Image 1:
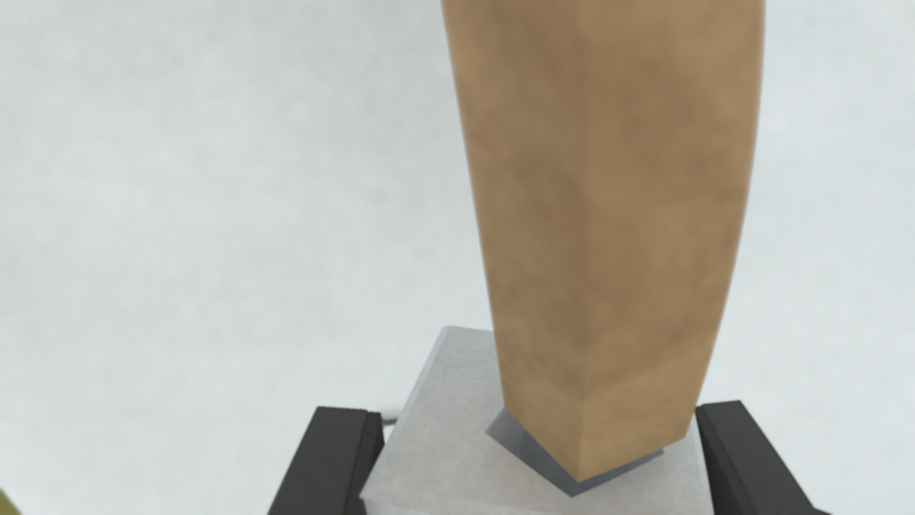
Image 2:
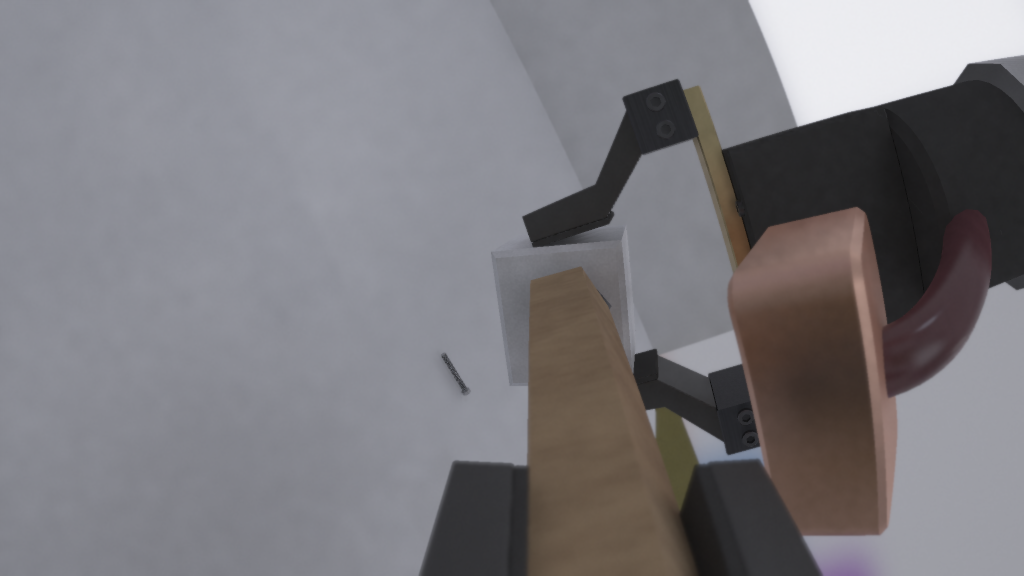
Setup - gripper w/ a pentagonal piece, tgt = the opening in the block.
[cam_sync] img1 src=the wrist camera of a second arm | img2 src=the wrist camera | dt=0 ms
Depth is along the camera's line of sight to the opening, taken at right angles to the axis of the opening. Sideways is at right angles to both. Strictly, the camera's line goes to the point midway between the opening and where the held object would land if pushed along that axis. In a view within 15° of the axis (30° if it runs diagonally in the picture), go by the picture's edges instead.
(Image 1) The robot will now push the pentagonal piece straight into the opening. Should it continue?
Not yet. Swing the pentagonal piece's rear end 5.4 degrees right and 12.1 degrees away from the camera, pivoting on its leading end. Twist it 9.4 degrees counterclockwise, as seen from its rear end. Shift the pentagonal piece 2 mm left. Then slide it straight in.
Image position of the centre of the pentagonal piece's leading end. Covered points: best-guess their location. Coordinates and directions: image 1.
[599, 400]
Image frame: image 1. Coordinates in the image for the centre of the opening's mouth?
[576, 424]
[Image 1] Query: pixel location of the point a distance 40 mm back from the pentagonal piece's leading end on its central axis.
[608, 95]
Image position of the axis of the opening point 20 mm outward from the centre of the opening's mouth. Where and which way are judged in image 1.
[602, 300]
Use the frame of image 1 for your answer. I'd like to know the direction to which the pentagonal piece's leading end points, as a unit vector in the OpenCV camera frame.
[0.15, 0.81, 0.56]
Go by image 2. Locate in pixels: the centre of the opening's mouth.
[568, 308]
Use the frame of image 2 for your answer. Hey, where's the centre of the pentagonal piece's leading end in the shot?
[565, 305]
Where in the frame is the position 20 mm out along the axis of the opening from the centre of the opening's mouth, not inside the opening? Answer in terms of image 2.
[557, 329]
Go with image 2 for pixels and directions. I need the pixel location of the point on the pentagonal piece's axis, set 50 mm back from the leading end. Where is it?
[579, 394]
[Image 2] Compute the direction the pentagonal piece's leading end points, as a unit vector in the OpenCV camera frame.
[0.03, -0.32, 0.95]
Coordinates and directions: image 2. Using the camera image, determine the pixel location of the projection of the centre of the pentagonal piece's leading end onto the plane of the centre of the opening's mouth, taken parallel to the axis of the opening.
[567, 301]
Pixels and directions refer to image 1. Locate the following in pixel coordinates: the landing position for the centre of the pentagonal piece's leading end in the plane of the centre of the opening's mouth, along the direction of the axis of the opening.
[592, 425]
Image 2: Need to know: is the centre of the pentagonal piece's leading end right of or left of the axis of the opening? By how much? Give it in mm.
Left, 1 mm
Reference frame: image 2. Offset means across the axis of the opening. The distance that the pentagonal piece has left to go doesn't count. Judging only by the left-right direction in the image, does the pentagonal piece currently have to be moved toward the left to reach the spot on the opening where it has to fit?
No
